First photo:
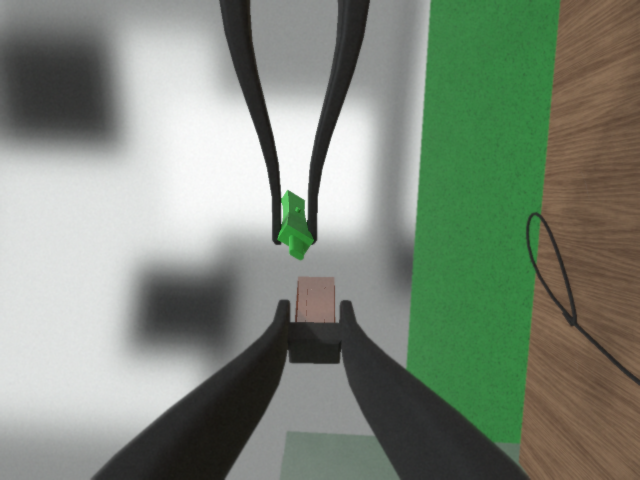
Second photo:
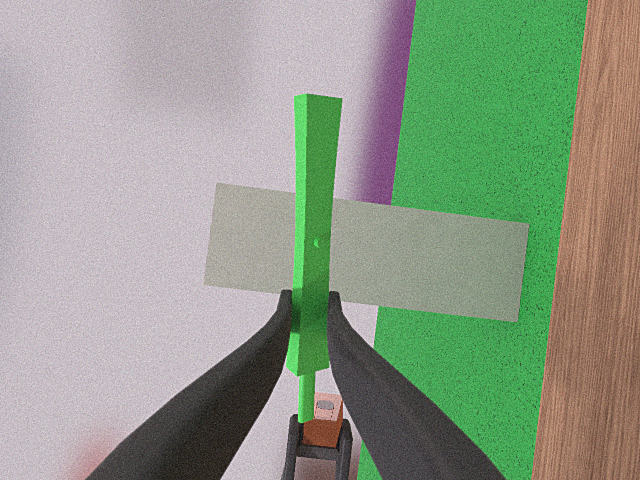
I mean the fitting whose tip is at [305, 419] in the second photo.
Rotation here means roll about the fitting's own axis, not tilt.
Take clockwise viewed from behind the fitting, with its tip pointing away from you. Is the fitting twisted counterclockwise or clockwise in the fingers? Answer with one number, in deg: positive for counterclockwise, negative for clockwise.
32
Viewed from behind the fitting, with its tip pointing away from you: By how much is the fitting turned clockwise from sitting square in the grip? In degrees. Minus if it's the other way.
-32
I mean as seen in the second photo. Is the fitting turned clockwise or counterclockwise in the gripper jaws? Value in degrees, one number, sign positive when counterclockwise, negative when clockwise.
32
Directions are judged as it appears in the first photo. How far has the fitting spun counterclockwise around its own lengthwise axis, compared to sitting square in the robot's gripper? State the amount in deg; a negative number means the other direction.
-32
